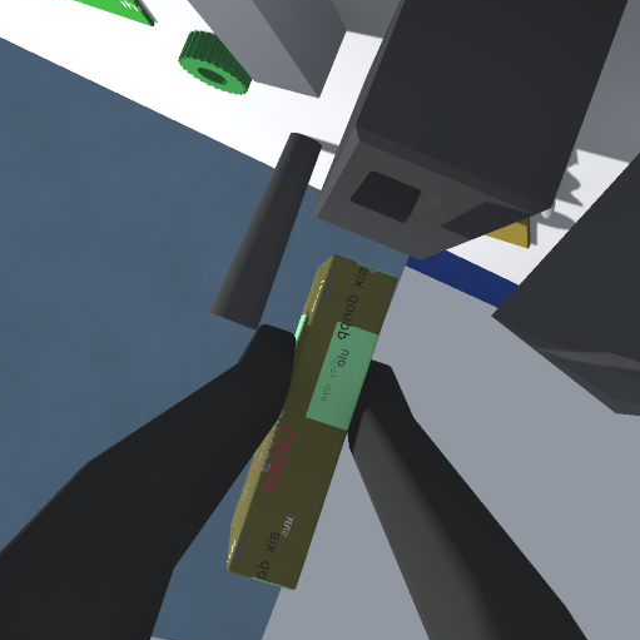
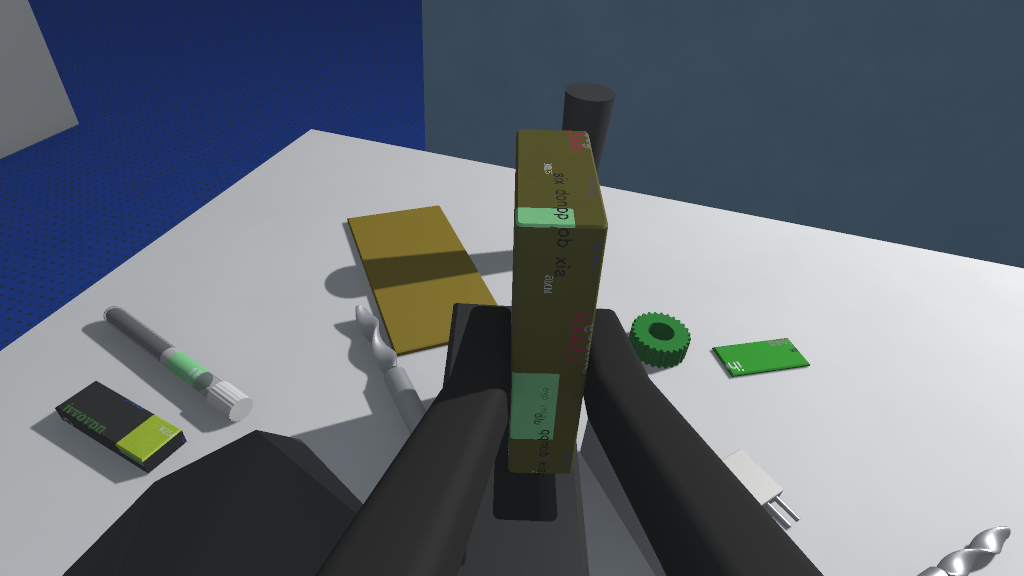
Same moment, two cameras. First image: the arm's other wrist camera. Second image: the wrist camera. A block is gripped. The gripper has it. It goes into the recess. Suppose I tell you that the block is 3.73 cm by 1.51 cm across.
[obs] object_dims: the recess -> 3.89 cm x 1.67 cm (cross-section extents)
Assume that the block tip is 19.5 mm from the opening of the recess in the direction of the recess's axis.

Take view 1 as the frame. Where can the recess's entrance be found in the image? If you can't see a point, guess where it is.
(390, 200)
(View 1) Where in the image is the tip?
(354, 271)
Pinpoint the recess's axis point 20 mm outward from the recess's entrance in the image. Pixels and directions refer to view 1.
(361, 276)
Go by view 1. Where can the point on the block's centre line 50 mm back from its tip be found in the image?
(286, 473)
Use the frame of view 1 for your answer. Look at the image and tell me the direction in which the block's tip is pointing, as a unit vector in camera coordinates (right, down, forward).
[0.32, -0.94, 0.08]
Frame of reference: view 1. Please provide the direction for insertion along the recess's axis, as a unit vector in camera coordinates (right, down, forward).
[0.36, -0.93, 0.08]
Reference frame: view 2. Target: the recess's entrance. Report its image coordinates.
(524, 455)
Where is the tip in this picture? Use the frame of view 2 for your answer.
(538, 411)
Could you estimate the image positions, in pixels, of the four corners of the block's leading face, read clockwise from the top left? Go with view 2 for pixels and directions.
(511, 360), (561, 361), (570, 473), (509, 472)
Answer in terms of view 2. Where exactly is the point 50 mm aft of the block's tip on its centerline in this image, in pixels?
(550, 255)
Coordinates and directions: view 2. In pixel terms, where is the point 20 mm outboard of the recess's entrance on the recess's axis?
(530, 409)
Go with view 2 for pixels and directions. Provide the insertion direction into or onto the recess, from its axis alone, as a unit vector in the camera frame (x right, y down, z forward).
[-0.08, 0.78, 0.62]
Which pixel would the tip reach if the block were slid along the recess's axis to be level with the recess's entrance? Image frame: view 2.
(531, 455)
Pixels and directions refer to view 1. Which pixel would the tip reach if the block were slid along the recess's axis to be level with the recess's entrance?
(383, 197)
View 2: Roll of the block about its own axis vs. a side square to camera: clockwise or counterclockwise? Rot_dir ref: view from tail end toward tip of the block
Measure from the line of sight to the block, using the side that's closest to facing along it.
counterclockwise
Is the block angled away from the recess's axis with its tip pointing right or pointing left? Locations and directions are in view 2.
right
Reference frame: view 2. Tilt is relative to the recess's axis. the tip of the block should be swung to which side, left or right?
left
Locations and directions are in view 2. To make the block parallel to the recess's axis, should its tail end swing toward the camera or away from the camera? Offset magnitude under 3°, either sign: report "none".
none
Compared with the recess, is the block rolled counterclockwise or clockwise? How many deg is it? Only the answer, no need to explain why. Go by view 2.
clockwise, 0.2°
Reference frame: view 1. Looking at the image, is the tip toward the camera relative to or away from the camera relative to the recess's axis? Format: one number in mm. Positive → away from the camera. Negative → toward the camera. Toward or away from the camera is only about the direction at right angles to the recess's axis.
-0.2
